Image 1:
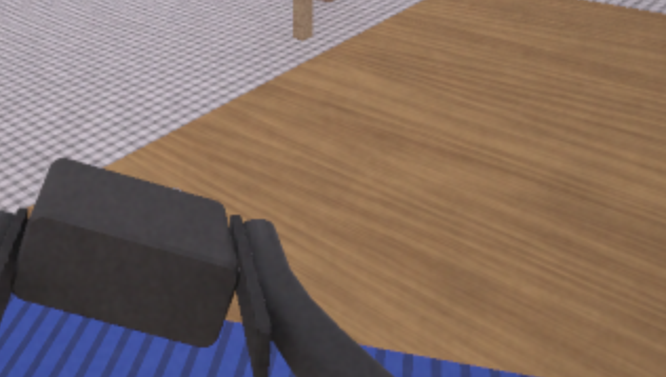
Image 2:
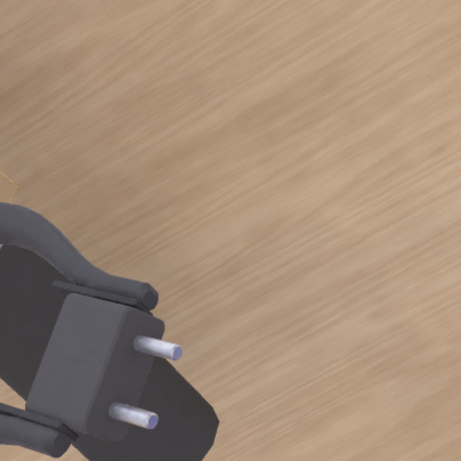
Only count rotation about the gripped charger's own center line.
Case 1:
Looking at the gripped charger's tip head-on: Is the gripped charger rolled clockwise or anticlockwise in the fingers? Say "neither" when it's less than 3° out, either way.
Anticlockwise
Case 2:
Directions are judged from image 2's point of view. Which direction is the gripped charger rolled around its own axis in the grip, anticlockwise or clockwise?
Anticlockwise
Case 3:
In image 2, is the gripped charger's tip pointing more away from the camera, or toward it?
Toward
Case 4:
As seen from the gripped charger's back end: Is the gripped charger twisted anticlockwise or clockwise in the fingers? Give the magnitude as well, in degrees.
15° clockwise
